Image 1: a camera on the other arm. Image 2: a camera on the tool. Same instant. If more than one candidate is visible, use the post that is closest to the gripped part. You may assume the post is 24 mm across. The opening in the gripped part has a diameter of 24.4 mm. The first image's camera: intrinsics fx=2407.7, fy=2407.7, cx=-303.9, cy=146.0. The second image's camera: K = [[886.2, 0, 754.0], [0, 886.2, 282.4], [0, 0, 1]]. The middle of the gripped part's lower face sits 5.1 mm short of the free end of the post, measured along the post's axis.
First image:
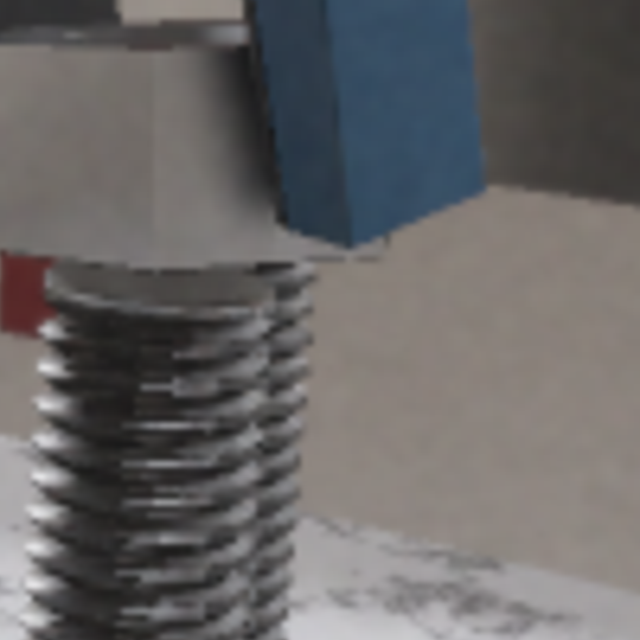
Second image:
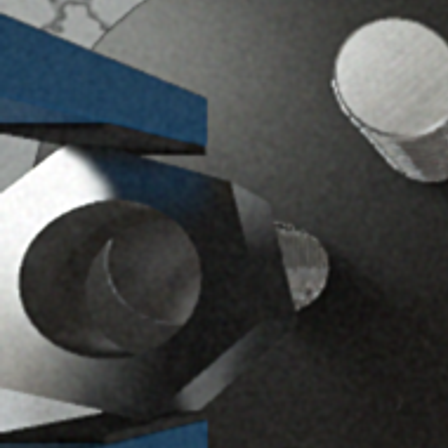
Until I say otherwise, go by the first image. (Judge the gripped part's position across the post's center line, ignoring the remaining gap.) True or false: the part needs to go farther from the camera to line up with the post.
True
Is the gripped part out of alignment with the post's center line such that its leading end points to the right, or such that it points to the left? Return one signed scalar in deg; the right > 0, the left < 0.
5
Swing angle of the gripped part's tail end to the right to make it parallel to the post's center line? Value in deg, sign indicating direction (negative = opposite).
5
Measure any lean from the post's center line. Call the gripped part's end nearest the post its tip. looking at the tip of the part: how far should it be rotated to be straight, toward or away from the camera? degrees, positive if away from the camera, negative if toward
+2°
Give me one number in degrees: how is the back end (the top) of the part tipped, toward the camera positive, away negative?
-2°
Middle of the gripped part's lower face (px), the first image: [190, 237]
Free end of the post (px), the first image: [159, 277]
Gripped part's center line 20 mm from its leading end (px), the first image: [188, 36]
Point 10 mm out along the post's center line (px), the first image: [166, 180]
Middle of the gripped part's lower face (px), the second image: [166, 288]
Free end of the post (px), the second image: [177, 261]
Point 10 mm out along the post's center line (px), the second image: [157, 260]
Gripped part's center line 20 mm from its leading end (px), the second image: [112, 279]
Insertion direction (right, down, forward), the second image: [-0.28, 0.00, 0.96]
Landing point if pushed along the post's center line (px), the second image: [176, 288]
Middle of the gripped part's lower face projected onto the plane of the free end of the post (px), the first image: [186, 287]
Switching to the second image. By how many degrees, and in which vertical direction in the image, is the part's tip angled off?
4° down
